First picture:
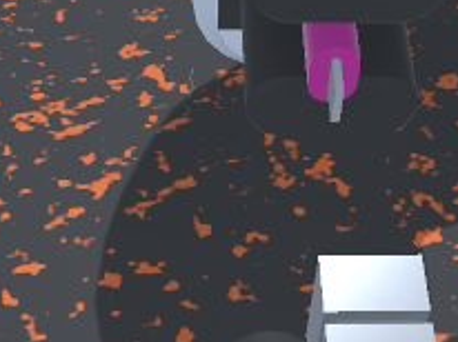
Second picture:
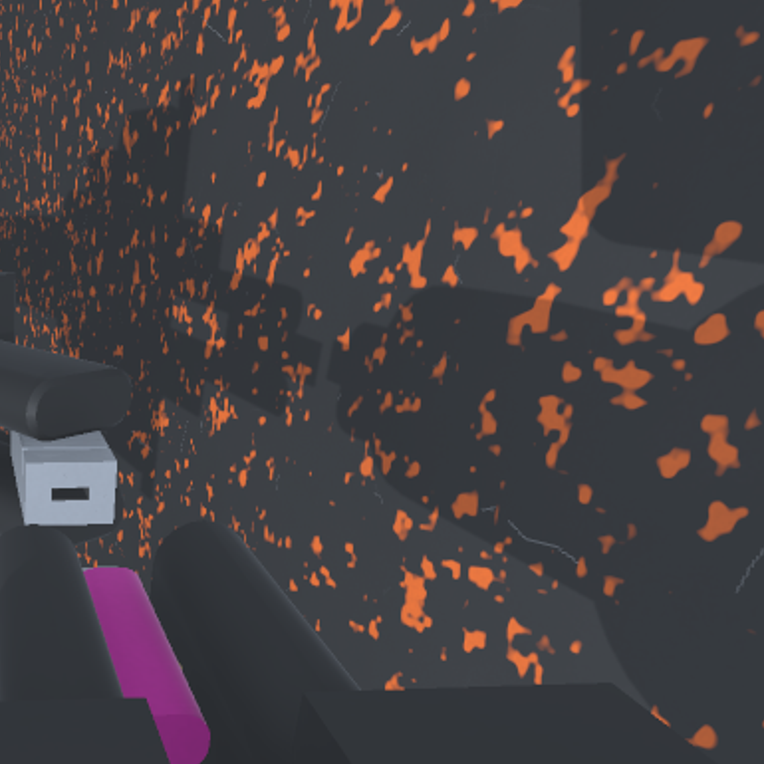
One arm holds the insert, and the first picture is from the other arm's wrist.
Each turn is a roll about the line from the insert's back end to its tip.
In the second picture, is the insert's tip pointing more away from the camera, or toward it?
Away

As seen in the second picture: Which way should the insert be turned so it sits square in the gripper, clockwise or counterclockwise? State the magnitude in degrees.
0°

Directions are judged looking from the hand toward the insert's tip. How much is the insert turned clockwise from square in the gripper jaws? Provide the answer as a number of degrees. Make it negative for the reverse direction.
0

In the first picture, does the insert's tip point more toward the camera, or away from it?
Toward
